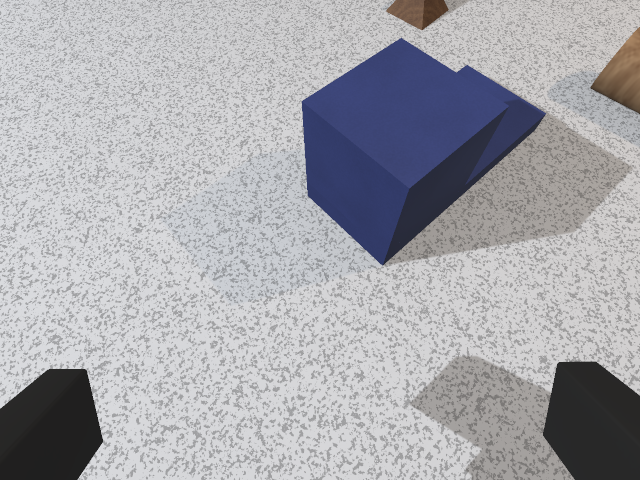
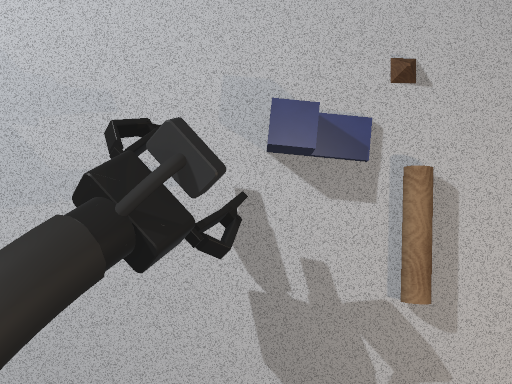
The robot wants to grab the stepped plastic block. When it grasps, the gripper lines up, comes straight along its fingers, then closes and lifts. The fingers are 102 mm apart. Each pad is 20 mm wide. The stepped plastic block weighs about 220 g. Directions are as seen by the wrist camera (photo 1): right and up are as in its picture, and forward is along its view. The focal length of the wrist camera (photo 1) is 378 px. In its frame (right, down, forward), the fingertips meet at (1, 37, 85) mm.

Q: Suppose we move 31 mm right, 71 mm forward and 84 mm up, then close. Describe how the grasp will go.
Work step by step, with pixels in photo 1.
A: Open fingertips: (272, 127) and (518, 124)
Their height above the table: 48 mm
Way in: clear.
The fingers overlap it by 31 mm from their tips.
Width at the pads: 76 mm
Once gripped, the pads press on it head-on.
Weight: about 220 g
Center of mass: (408, 150)
The pads can hold that.
Answer: It's held firmly, and lifts cleanly.

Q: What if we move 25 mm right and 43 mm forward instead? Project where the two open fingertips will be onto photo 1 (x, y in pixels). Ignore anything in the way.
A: (245, 350) and (546, 346)

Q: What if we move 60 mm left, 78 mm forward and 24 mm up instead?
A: (64, 271) and (301, 268)

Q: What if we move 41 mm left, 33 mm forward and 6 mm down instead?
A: (27, 379) and (354, 374)
